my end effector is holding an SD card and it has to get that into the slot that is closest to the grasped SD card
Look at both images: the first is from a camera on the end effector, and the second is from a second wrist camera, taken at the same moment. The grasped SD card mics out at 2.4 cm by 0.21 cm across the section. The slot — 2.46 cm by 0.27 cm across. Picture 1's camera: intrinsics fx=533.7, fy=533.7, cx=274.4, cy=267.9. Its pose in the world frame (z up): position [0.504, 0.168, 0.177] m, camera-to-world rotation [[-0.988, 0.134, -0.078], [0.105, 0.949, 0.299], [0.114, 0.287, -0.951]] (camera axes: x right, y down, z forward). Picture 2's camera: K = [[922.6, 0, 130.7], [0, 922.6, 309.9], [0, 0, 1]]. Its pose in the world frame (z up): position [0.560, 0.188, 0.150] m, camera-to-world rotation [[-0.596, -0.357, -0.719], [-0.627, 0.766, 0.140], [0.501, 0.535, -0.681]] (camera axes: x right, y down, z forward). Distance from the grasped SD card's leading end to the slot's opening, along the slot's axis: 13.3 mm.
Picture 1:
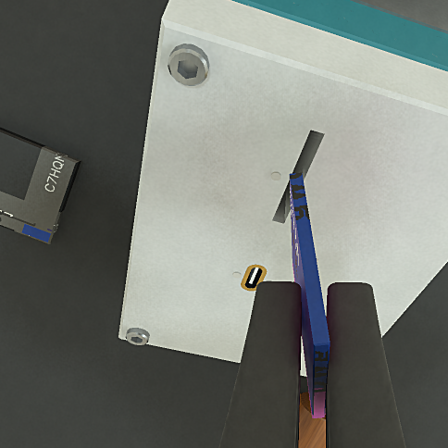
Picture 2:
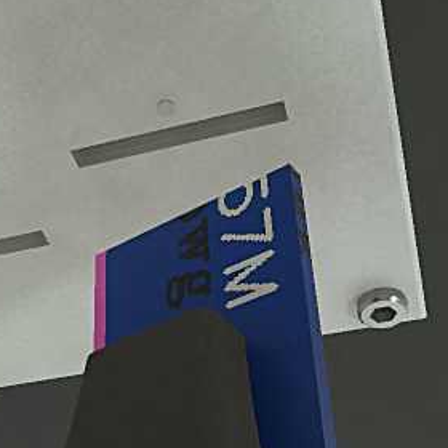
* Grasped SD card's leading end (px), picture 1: (296, 222)
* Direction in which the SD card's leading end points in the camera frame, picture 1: [-0.08, -0.79, 0.61]
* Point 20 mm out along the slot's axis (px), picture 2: (173, 268)
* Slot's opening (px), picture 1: (296, 180)

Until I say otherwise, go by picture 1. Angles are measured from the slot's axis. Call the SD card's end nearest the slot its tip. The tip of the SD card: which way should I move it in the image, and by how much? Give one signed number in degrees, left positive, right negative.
-8.1°

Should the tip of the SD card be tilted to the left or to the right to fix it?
The tip should be tilted to the right.
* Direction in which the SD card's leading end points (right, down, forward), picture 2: [-0.01, -0.85, 0.53]
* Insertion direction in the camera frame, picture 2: [0.05, -0.77, 0.64]

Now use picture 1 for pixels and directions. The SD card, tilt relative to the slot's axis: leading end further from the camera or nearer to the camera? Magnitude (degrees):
Nearer, 2.0 degrees
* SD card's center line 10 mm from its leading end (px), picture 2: (195, 298)
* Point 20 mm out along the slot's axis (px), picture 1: (292, 256)
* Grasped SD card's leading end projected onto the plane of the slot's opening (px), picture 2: (192, 132)
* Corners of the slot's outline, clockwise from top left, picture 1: (310, 129), (324, 133), (284, 223), (272, 220)
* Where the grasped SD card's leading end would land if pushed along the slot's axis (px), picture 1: (299, 174)
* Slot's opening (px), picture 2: (176, 135)
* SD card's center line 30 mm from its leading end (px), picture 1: (318, 373)

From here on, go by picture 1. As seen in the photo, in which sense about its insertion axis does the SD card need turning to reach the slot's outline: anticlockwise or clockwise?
clockwise

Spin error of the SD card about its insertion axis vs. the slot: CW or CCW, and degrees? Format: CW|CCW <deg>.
CCW 19.5
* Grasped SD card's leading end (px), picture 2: (191, 216)

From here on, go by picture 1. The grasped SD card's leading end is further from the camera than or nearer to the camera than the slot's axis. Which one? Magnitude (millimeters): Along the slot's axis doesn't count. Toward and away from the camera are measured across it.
Nearer, 1.7 mm
